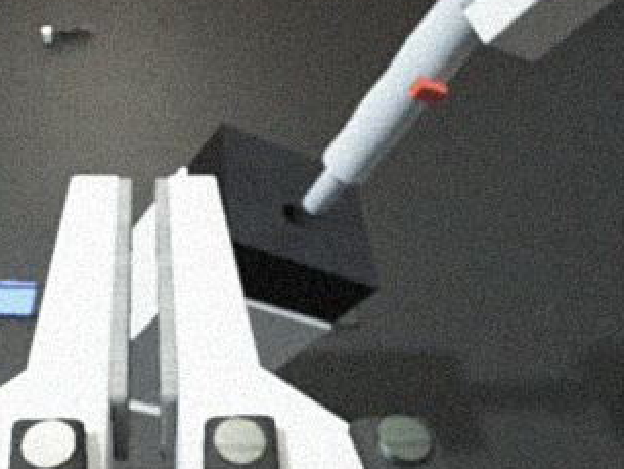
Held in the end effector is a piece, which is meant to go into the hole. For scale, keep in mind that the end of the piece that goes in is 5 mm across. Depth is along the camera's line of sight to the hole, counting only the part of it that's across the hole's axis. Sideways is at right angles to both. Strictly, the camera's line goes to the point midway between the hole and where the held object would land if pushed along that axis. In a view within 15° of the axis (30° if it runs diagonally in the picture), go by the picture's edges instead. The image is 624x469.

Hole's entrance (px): [294, 215]
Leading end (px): [314, 206]
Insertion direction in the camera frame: [-0.47, 0.58, 0.67]
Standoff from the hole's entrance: 0.5 mm
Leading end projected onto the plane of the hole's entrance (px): [312, 207]
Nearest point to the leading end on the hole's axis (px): [295, 213]
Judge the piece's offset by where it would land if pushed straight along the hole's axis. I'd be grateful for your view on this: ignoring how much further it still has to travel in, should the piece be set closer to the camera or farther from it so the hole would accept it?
closer
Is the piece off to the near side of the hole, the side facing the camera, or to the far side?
far
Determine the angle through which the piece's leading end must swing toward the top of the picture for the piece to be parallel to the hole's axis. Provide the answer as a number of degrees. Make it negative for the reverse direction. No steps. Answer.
7
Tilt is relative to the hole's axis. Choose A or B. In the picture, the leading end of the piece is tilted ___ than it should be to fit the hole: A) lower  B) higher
A
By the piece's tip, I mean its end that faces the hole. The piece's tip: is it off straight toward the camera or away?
Away, by 7°.
